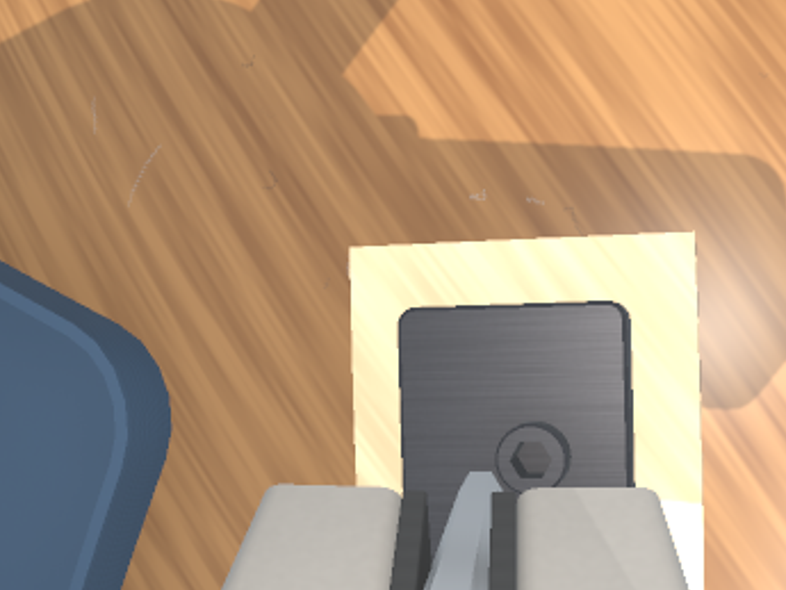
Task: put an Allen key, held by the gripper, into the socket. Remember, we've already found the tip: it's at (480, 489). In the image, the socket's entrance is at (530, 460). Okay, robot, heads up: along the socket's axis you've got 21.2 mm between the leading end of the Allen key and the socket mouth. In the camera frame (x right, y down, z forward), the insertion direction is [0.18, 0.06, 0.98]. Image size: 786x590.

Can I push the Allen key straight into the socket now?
Not yet. Swing the Allen key's rear end 10 degrees left, pivoting on its tip. Shift the Allen key 2.0 mm right and 0.7 mm up in the image. Then guide it straight in.
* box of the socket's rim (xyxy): [510, 441, 550, 478]
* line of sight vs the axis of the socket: 12 degrees
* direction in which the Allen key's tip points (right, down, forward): [0.00, 0.06, 1.00]
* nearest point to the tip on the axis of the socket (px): (498, 484)
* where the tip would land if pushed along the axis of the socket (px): (515, 465)
